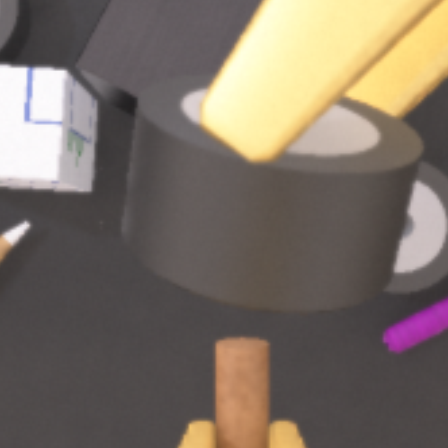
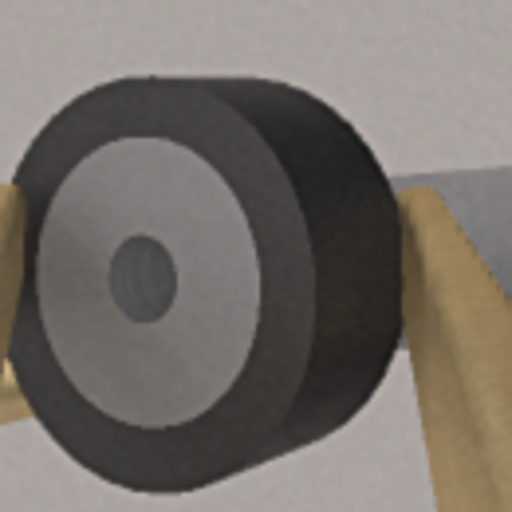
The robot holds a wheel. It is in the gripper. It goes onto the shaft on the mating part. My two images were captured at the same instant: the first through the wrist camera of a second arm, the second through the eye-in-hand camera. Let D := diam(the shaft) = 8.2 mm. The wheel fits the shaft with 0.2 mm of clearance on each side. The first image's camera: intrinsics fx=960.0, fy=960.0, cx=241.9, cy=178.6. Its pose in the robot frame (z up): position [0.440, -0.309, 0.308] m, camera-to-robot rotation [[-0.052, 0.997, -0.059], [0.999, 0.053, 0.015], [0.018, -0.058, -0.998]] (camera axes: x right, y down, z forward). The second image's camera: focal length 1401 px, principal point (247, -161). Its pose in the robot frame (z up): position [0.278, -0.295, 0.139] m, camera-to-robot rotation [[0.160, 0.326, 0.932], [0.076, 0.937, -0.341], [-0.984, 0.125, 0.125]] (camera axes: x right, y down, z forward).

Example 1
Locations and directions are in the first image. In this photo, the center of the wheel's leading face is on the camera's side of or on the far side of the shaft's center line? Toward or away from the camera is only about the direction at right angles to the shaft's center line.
Camera's side
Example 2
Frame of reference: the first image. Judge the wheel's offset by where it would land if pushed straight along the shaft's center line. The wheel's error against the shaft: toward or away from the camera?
Toward
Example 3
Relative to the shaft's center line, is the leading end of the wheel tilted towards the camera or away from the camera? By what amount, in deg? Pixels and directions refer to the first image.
19° away
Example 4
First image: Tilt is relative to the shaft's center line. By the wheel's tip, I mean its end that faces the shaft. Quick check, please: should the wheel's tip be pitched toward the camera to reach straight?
Yes
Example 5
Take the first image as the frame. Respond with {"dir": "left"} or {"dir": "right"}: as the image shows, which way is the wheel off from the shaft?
{"dir": "right"}
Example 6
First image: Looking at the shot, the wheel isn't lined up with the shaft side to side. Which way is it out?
Right
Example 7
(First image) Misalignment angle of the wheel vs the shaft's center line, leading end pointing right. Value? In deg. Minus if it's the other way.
-9
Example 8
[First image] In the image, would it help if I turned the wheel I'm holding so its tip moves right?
Yes
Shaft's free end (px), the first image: (242, 343)
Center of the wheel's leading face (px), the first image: (257, 246)
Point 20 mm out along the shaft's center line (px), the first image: (242, 215)
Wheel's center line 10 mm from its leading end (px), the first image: (268, 185)
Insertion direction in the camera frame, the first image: [0.00, 1.00, 0.04]
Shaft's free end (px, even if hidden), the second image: (330, 248)
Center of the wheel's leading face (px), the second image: (251, 259)
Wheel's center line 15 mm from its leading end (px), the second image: (173, 273)
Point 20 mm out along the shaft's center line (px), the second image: (293, 229)
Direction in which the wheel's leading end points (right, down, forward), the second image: [0.55, 0.15, 0.83]
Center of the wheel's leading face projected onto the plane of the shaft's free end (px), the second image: (284, 271)
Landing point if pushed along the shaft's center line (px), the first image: (257, 351)
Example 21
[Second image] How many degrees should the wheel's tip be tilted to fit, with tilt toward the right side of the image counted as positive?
-18°
